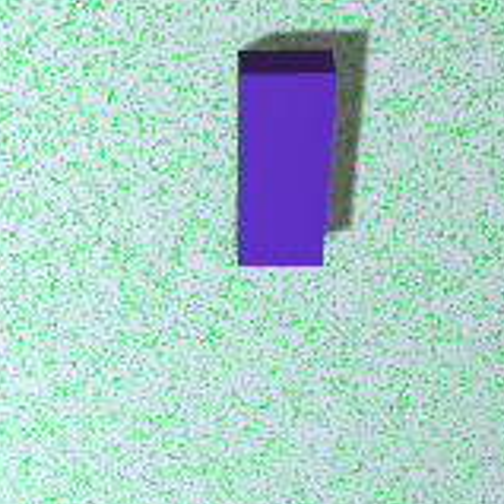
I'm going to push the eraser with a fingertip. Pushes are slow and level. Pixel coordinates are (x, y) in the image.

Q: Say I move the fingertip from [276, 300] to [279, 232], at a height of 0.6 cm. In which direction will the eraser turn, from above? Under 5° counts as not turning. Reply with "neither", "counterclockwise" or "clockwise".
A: neither
